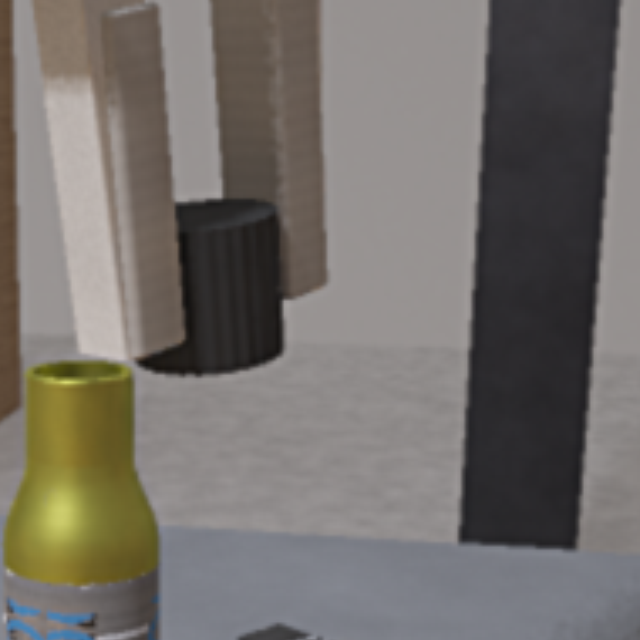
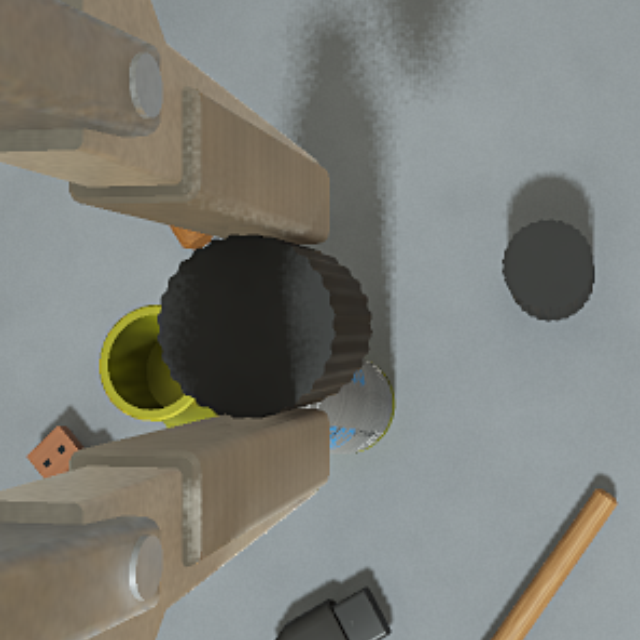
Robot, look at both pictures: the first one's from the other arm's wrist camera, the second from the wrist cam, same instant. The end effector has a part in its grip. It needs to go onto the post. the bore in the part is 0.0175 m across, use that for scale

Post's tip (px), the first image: (78,370)
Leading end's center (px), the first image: (209,353)
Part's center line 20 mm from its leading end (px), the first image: (199,216)
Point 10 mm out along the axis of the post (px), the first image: (78,305)
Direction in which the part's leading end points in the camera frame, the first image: [0.12, 0.93, 0.35]
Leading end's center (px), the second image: (294,326)
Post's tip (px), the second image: (152,362)
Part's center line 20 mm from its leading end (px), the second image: (245,326)
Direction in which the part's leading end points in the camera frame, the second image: [0.15, 0.00, 0.99]
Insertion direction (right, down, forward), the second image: [0.15, 0.13, 0.98]
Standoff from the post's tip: 4.8 mm
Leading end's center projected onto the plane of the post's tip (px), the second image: (304,330)
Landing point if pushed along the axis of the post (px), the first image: (209,385)
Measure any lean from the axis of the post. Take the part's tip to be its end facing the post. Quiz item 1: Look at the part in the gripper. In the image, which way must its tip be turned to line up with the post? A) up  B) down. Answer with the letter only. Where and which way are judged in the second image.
B
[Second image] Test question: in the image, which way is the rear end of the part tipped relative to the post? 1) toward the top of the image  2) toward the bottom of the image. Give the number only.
2
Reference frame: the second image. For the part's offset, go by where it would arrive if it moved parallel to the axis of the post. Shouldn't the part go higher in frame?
No
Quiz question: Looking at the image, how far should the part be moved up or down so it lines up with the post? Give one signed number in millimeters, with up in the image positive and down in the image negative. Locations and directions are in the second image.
-10.6 mm
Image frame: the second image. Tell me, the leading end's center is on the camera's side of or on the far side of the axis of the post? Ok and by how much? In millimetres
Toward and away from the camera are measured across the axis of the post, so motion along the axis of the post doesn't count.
Camera's side, 20.4 mm
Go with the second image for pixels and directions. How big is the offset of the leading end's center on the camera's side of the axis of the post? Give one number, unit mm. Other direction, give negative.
20.4
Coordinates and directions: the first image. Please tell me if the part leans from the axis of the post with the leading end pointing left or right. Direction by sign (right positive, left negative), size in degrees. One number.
5
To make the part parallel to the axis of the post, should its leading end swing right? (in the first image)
No
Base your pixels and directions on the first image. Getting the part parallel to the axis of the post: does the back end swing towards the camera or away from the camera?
Away
